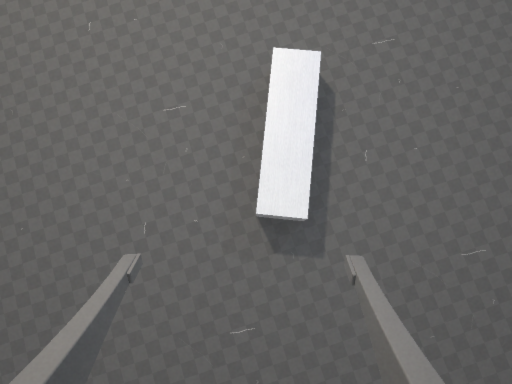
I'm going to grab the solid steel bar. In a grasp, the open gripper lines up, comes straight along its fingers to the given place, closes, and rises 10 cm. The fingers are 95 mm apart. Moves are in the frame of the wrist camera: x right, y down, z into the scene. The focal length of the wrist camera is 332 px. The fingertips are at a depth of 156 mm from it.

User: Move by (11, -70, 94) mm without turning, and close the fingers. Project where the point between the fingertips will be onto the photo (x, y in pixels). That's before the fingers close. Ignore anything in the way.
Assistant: (262, 141)

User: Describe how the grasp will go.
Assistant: It's held firmly, and lifts cleanly.

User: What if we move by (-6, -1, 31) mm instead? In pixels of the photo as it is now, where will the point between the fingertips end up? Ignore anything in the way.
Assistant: (234, 246)

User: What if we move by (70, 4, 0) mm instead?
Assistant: (391, 267)

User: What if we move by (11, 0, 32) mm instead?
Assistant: (264, 247)

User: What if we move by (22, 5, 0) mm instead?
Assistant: (289, 270)

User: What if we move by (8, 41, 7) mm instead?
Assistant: (260, 339)

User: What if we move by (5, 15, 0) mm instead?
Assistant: (253, 290)

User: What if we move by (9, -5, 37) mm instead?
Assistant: (259, 238)

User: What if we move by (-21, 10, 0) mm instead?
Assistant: (198, 281)
